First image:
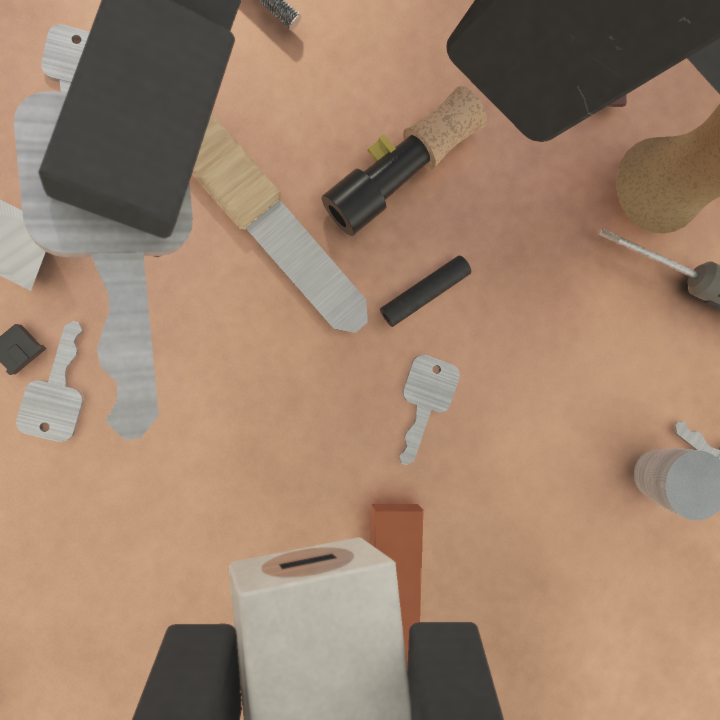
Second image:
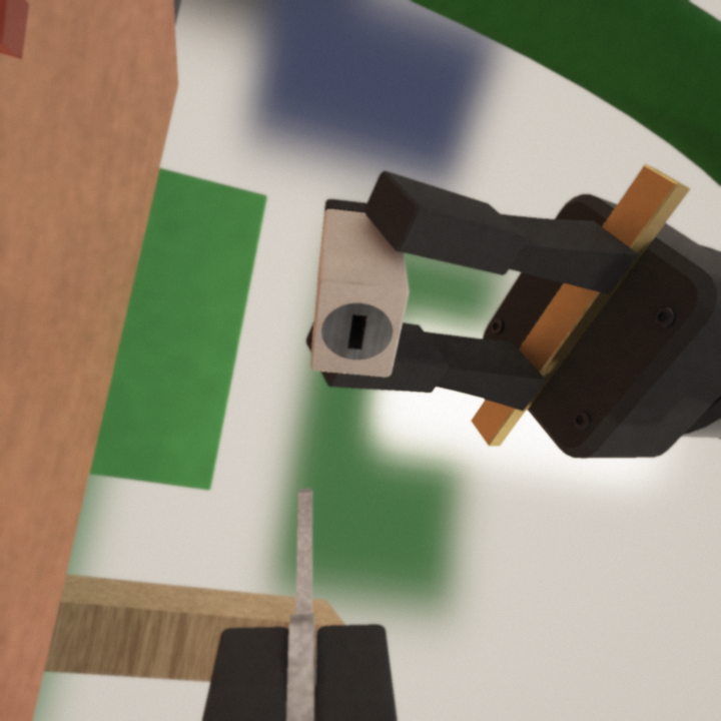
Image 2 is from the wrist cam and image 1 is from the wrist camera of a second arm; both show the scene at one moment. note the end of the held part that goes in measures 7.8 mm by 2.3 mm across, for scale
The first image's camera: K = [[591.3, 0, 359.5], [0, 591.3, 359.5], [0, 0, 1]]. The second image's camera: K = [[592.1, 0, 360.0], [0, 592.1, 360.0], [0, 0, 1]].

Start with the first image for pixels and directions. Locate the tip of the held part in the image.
(132, 438)
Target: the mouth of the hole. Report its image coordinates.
(308, 561)
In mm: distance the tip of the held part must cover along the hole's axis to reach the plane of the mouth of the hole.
21.0 mm
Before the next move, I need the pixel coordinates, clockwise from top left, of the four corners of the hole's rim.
(278, 564), (332, 553), (337, 558), (282, 569)
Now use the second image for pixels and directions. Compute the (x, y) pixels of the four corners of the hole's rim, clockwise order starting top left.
(352, 314), (367, 315), (361, 349), (347, 348)
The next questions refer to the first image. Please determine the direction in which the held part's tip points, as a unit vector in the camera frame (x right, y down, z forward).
[0.09, 1.00, 0.01]
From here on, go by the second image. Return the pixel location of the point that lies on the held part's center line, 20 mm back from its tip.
(304, 592)
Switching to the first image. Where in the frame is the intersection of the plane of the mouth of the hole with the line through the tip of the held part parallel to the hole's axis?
(145, 580)
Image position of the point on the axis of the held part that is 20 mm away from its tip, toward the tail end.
(120, 304)
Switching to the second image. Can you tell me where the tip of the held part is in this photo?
(305, 492)
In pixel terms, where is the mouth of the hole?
(357, 332)
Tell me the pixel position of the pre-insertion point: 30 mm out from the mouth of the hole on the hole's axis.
(358, 450)
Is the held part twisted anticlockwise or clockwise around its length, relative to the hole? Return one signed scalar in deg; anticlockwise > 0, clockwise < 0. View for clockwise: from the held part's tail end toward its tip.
5.4
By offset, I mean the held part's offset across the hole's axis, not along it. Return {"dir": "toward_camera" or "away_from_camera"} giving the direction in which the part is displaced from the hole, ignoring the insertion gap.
{"dir": "away_from_camera"}
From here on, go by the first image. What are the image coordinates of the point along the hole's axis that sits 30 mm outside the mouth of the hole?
(286, 360)
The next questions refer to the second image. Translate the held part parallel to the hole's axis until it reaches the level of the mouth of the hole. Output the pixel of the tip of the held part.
(311, 413)
